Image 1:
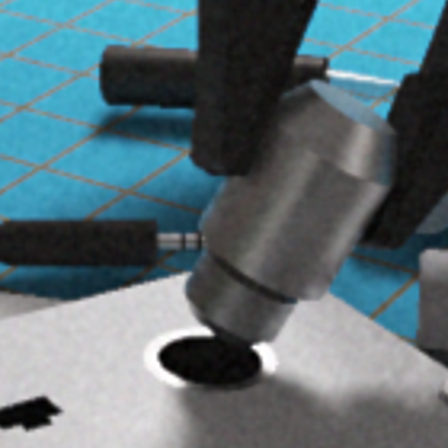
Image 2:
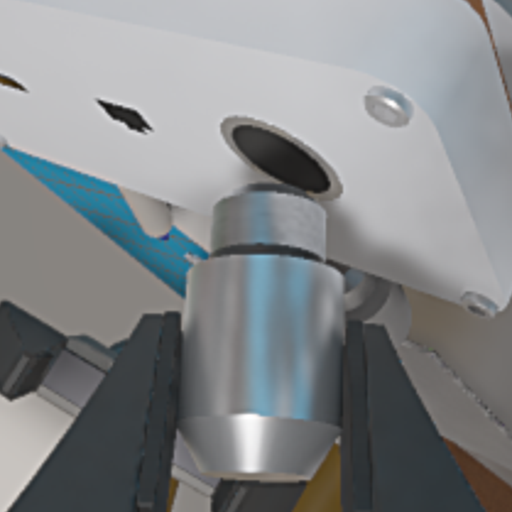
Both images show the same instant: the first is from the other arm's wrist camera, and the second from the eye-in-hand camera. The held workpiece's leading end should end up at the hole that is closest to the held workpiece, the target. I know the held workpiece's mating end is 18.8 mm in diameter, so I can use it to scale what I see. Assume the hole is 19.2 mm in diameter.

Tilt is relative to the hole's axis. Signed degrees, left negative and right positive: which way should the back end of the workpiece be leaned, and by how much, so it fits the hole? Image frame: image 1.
-26.0°

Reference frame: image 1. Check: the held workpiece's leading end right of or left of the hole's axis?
Right

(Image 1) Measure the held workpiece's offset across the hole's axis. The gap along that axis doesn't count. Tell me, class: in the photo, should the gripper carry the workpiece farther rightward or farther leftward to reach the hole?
It should carry it farther leftward.

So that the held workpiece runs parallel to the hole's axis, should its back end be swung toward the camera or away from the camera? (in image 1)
Toward

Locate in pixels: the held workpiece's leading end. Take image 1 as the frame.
(222, 324)

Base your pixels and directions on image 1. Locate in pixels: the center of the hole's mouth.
(210, 359)

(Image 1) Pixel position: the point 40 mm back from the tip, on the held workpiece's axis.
(339, 130)

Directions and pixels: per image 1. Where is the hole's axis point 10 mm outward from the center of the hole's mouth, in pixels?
(212, 309)

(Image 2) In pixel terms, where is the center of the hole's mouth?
(280, 159)

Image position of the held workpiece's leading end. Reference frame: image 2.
(270, 198)

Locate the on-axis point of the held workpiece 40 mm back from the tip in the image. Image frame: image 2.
(257, 445)

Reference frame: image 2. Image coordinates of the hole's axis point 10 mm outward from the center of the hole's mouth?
(251, 208)

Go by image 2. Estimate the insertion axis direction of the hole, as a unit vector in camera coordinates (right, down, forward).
[0.48, -0.81, 0.33]

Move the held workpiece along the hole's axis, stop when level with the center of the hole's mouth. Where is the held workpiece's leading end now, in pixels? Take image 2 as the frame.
(290, 164)

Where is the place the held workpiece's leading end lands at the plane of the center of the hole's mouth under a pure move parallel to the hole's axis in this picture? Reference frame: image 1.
(220, 358)

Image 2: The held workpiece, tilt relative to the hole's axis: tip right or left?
Left
